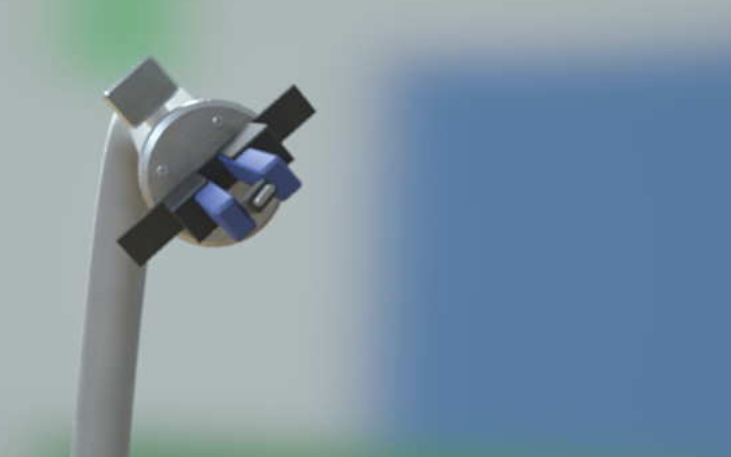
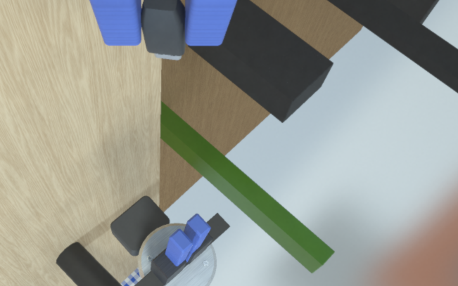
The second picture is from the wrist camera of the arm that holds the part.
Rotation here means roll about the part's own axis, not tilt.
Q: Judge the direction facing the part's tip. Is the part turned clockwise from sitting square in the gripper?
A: No
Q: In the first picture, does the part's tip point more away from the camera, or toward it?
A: Toward
